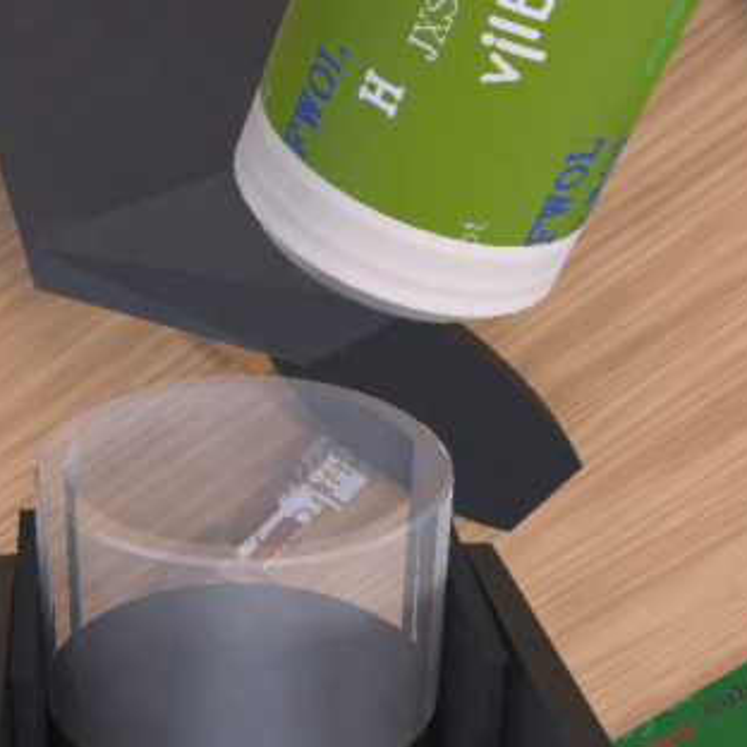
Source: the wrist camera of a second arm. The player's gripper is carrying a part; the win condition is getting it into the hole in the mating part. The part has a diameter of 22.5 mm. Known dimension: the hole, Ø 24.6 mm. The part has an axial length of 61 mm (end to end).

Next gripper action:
Tilt the part's rear end 18° left and 11° to the far side, pivoting on its leading end. Move the part 0.91 cm left and 0.29 cm to the near side. Then slide it straight in.
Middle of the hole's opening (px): (243, 459)
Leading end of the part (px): (386, 235)
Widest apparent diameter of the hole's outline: 357 px
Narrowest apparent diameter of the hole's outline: 161 px
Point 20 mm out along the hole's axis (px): (246, 178)
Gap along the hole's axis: 1.53 cm
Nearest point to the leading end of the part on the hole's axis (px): (245, 248)
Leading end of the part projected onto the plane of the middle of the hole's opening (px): (375, 444)
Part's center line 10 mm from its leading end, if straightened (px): (393, 84)
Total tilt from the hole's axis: 21°
